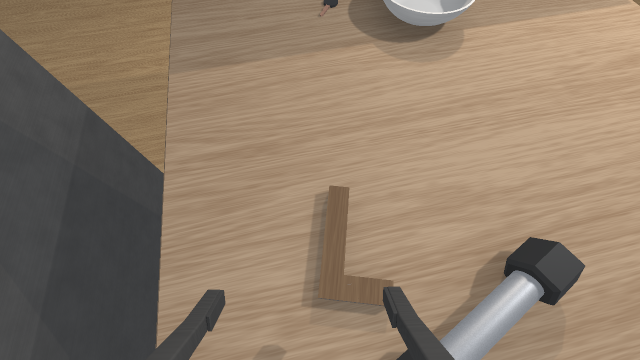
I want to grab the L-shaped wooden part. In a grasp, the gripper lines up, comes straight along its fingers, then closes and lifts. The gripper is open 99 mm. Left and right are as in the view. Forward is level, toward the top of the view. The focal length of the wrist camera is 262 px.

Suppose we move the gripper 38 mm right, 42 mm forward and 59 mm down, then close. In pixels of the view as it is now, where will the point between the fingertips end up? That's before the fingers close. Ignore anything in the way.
(351, 247)

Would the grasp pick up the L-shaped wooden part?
Yes.
